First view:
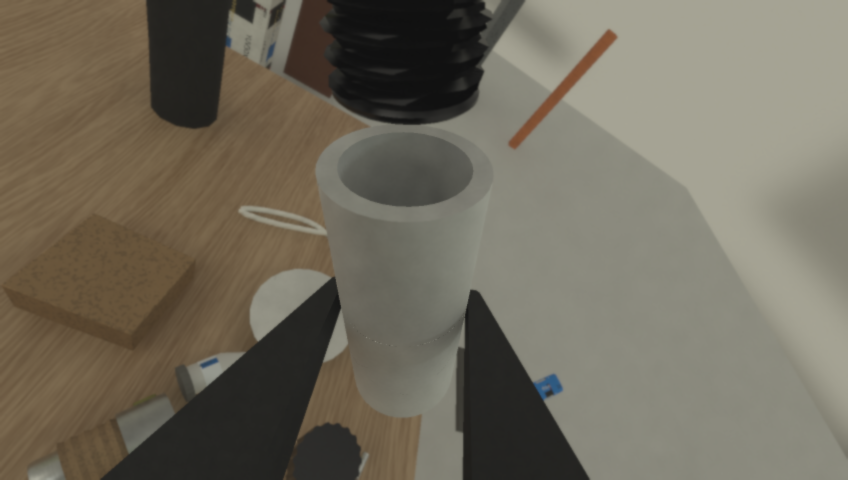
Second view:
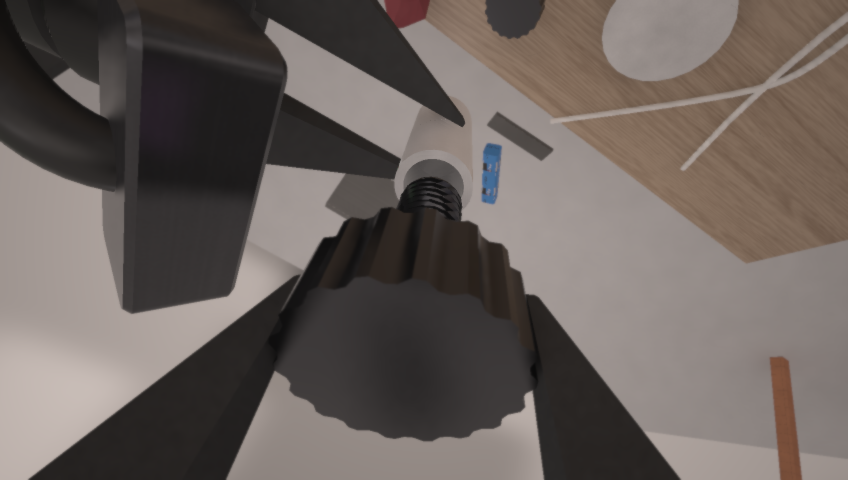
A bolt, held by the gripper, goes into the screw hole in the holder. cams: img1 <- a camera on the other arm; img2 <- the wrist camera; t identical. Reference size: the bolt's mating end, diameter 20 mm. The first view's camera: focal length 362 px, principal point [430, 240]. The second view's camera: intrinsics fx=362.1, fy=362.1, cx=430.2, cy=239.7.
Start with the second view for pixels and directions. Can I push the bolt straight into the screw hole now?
Yes. It's lined up and straight, so push it straight in.
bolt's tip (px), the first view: [406, 93]
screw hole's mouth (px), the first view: [406, 164]
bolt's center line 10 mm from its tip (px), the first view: [407, 5]
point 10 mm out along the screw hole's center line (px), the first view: [406, 100]
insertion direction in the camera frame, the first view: [-0.06, 0.72, 0.69]
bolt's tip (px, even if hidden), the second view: [430, 203]
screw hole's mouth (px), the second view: [433, 187]
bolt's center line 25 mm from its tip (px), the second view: [422, 251]
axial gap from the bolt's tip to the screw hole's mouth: 10.9 mm
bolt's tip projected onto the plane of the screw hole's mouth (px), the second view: [433, 187]
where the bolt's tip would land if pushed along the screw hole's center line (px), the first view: [405, 164]
